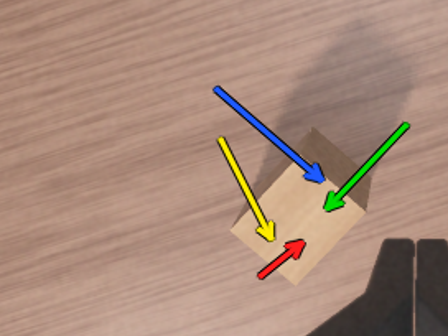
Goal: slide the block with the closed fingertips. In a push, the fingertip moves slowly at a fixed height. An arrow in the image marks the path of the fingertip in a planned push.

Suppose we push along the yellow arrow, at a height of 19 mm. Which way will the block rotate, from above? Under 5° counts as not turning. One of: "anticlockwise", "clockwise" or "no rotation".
anticlockwise
